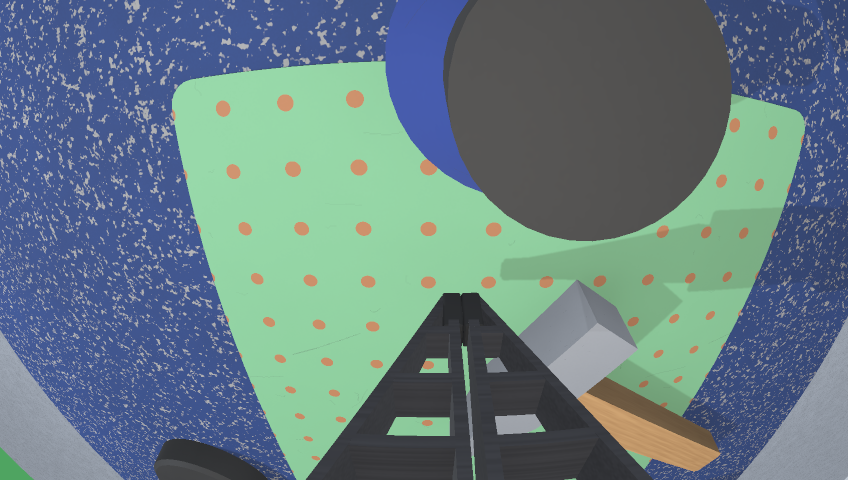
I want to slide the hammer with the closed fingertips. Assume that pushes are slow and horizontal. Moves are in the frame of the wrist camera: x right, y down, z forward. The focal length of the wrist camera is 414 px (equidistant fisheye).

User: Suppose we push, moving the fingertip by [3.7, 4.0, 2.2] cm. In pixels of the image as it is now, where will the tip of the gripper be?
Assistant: [543, 387]

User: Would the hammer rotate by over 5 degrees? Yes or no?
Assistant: No
